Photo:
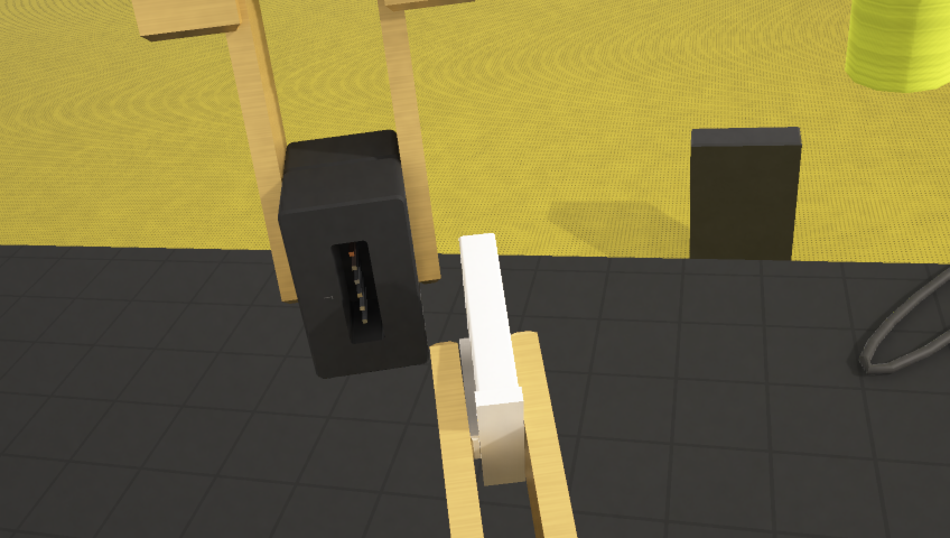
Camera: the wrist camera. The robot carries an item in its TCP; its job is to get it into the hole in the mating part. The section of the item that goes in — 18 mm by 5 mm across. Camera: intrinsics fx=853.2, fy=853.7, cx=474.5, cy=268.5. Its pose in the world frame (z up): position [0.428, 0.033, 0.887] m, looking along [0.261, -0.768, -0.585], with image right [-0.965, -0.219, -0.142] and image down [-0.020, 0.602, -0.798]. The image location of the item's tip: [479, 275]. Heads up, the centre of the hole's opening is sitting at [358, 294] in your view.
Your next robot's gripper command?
Swing the item's tail end 3 degrees right and 14 degrees towards the camera, pivoting on its tip. Shift the item 18.1 mm left and 2.7 mm away from the camera. Then guide it straight in.
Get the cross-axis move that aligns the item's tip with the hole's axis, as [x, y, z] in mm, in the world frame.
[17.1, 6.4, -1.3]
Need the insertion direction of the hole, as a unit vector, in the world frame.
[0.35, -0.94, -0.03]
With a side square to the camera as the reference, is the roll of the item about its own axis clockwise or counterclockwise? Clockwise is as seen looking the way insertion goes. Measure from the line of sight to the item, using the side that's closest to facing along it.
clockwise
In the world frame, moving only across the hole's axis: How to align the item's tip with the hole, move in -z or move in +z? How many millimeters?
-z, 1.3 mm
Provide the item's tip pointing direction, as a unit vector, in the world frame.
[0.28, -0.94, 0.22]
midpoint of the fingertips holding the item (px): [484, 358]
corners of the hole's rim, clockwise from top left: [329, 245], [366, 240], [385, 339], [350, 344]
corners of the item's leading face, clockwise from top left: [458, 235], [494, 231], [498, 312], [466, 316]
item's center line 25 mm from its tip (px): [499, 423]
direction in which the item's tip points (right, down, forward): [-0.10, -0.74, 0.66]
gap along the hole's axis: 3.3 mm
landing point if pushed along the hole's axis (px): [476, 263]
